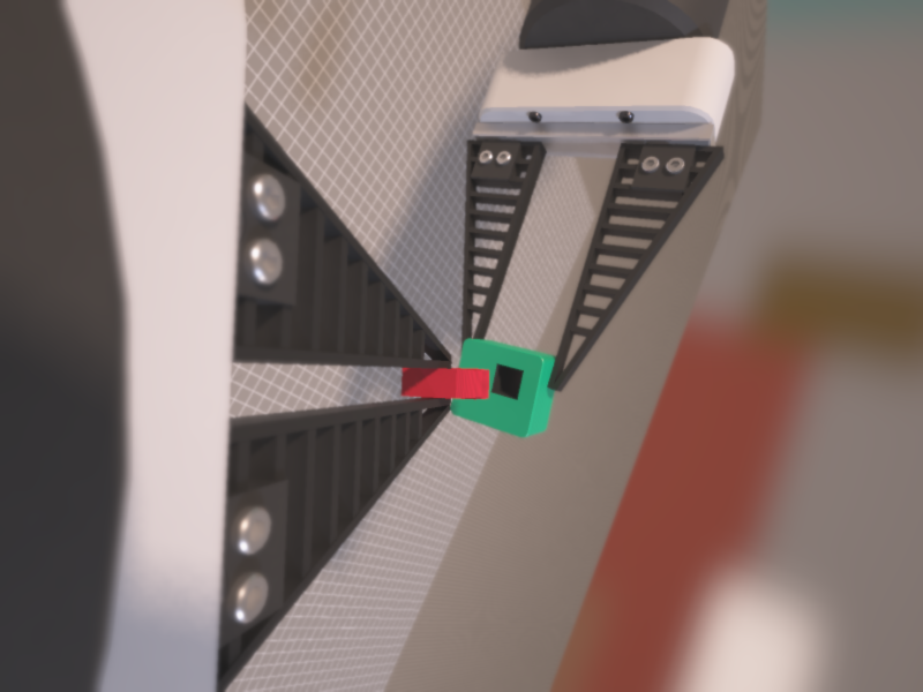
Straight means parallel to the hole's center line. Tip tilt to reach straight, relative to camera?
10.0° toward the camera.
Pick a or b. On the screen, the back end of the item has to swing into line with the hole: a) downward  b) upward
a
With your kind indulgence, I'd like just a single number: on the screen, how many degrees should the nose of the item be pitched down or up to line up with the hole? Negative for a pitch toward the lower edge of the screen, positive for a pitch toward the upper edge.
+1.8°
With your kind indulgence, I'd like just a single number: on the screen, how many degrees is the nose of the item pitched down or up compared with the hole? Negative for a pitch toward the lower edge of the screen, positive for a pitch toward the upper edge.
-1.8°
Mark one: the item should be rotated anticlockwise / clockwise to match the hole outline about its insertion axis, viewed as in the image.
clockwise
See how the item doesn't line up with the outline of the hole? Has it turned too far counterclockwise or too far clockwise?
counterclockwise
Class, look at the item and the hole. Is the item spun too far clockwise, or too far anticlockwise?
anticlockwise
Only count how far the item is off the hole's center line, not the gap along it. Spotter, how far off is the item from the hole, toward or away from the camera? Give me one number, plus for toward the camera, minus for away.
-5 mm
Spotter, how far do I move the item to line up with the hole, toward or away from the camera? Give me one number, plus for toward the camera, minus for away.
+5 mm
